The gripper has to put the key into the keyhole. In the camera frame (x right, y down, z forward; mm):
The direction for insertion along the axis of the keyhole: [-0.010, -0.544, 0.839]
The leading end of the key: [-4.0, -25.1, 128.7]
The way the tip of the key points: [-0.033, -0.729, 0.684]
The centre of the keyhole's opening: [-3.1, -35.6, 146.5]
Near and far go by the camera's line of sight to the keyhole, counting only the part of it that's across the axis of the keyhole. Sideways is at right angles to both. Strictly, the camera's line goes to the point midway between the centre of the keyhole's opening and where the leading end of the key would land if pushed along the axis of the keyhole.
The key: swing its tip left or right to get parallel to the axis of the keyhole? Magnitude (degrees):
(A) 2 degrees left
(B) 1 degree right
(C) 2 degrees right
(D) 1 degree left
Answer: C
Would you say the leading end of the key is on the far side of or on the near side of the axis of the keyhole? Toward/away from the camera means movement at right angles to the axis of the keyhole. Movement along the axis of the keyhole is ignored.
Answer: near side
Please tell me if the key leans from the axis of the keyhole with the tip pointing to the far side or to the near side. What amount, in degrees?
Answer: 14 degrees to the near side
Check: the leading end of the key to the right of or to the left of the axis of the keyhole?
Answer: left
